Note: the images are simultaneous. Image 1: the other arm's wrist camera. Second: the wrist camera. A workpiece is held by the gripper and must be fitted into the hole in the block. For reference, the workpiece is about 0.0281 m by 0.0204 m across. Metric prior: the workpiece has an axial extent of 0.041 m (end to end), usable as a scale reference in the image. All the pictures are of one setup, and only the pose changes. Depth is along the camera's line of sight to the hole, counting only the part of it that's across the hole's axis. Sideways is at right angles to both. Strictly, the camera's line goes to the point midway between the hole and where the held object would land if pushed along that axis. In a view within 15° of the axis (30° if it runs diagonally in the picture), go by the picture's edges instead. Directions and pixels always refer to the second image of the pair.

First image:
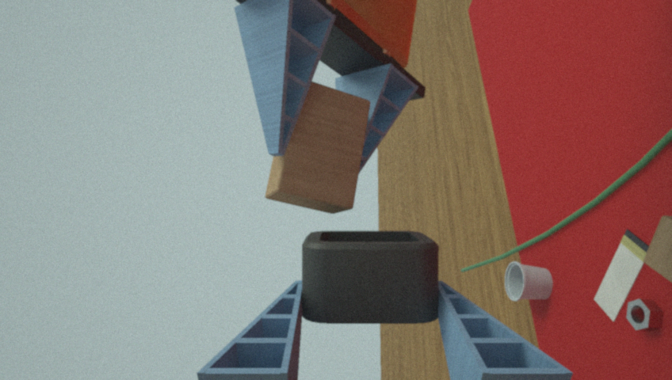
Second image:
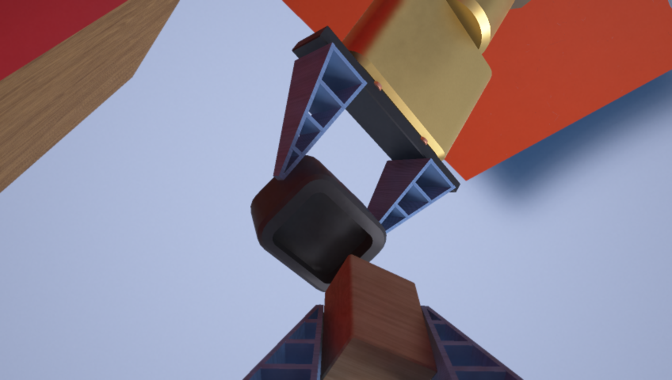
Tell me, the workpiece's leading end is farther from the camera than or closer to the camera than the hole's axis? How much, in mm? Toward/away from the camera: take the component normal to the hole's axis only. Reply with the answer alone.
20.9 mm farther

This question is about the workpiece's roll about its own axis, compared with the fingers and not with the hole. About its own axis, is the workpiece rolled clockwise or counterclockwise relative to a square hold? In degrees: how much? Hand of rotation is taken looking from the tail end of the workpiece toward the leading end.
27° clockwise

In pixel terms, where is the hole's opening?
[324, 240]

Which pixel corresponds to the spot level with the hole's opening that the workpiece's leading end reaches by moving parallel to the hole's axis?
[359, 271]

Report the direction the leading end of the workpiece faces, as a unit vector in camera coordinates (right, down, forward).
[0.01, -0.40, 0.91]

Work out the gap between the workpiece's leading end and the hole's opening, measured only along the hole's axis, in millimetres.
11.6

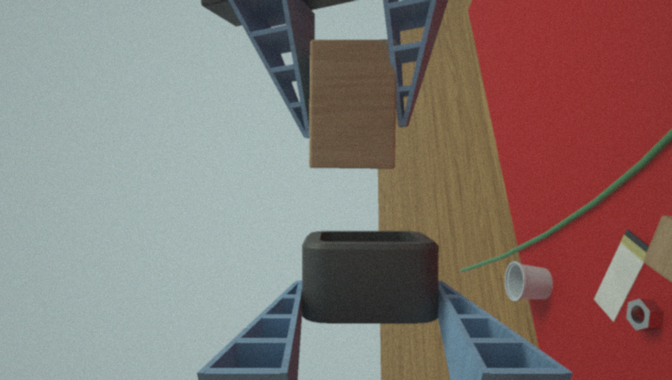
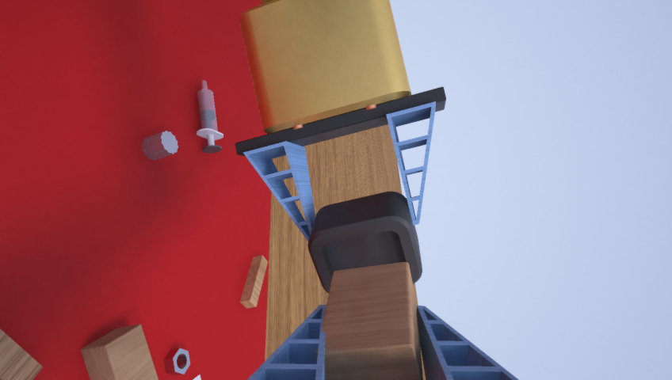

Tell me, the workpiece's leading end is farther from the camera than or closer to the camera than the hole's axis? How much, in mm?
5.5 mm closer

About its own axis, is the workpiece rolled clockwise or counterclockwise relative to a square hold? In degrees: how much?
14° counterclockwise

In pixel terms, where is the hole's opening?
[365, 262]

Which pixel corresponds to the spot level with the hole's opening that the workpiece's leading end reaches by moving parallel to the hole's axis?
[376, 252]

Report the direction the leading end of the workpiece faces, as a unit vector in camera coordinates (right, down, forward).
[0.12, -0.40, 0.91]

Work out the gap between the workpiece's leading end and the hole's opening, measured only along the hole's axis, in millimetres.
24.3

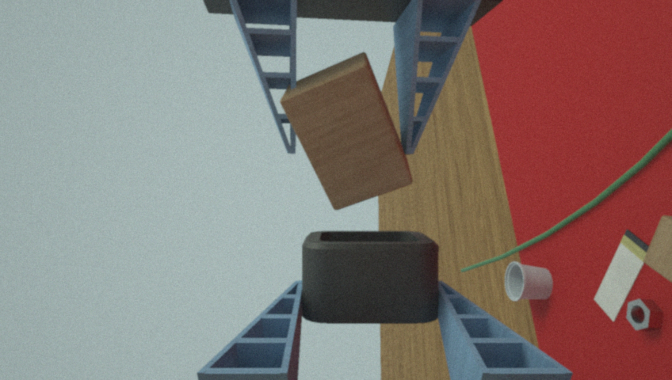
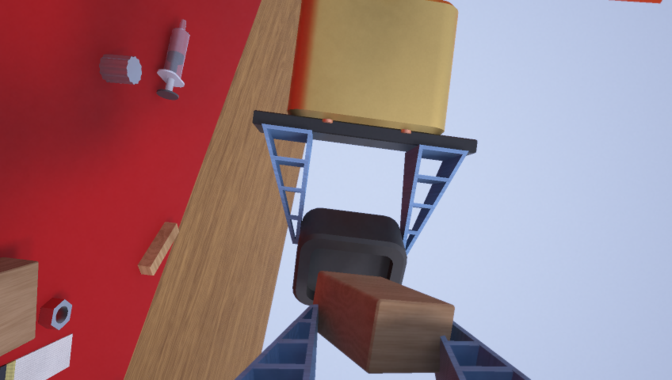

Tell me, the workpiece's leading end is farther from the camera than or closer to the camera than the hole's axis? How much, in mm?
3.4 mm closer

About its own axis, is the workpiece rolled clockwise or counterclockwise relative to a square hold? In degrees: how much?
10° clockwise

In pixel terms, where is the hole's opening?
[348, 278]

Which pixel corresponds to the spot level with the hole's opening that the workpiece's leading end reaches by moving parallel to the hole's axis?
[346, 272]

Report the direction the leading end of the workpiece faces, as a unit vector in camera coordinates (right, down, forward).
[-0.44, -0.02, 0.90]

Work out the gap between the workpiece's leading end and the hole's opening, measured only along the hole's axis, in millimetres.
18.7

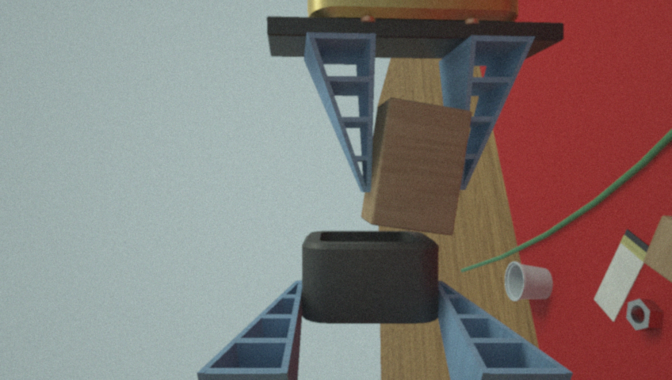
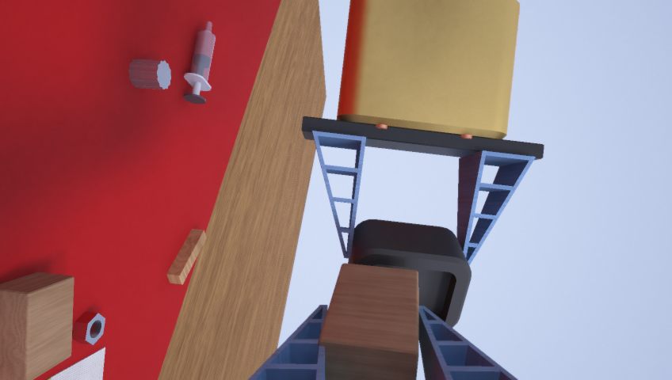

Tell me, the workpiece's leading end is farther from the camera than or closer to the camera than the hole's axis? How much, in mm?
8.1 mm closer

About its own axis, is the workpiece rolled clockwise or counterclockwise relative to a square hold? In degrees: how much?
0°

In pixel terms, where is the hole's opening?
[407, 296]

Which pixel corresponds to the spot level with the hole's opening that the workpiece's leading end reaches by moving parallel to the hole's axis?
[377, 282]

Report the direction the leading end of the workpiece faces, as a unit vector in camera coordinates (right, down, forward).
[0.17, -0.37, 0.91]

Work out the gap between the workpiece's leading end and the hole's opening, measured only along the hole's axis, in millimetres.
4.0
